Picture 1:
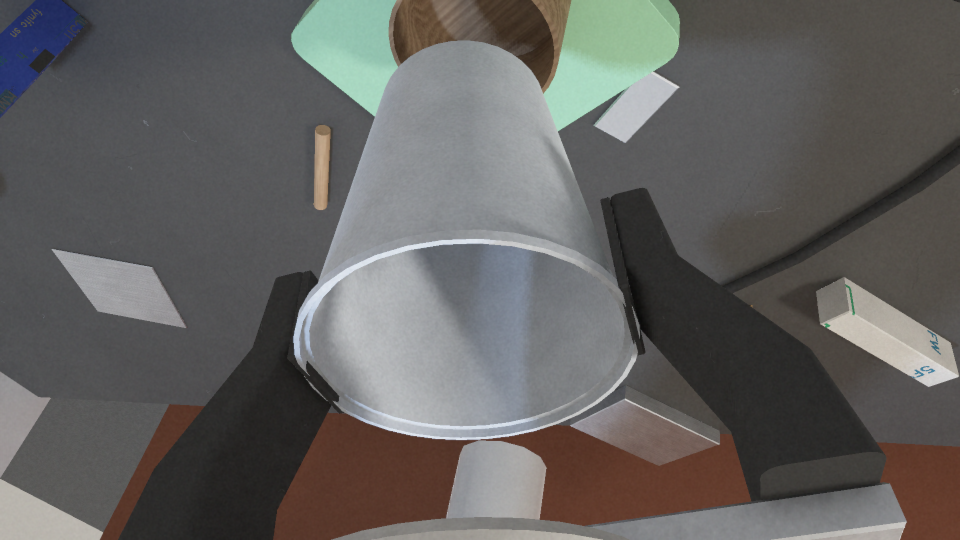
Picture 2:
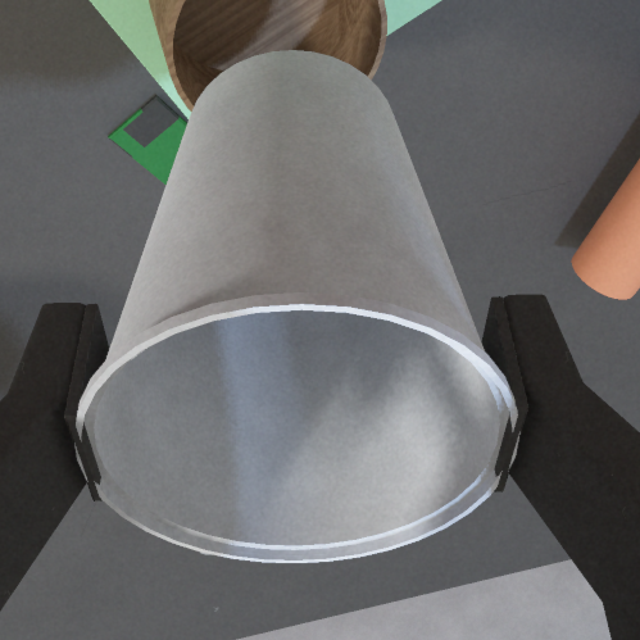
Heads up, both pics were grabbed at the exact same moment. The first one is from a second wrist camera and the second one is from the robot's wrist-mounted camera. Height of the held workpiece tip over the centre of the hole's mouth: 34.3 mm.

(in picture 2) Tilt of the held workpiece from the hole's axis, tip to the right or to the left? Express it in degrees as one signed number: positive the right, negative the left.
13
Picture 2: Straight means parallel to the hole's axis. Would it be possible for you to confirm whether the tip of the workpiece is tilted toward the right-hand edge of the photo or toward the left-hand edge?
It is tilted toward the right-hand edge.
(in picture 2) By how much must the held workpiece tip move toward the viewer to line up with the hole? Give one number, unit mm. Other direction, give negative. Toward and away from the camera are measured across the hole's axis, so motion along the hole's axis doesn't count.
0.5
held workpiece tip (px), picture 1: (463, 114)
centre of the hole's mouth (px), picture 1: (472, 49)
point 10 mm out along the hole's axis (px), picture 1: (465, 69)
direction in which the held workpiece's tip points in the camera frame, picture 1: [-0.03, -0.75, 0.66]
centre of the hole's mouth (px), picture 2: (279, 46)
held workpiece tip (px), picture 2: (292, 146)
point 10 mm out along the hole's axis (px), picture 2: (290, 69)
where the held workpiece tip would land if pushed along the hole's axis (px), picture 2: (256, 59)
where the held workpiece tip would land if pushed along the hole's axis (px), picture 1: (487, 38)
